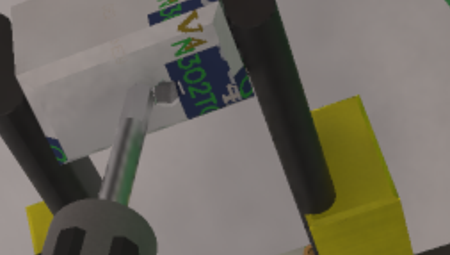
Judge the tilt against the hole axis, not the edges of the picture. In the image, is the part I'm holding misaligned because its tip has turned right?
Yes

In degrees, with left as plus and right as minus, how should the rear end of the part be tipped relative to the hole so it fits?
-15°

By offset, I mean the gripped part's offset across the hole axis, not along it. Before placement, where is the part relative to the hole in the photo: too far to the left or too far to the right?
It's too far to the left.

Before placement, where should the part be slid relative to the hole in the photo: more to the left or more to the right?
It should be slid more to the right.

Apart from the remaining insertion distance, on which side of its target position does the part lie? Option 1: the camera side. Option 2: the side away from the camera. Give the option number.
1

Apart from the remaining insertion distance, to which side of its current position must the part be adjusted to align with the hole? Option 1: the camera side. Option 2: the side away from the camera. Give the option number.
2

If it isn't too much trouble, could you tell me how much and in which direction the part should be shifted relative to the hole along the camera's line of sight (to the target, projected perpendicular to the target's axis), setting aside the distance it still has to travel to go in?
1.6 mm away from the camera
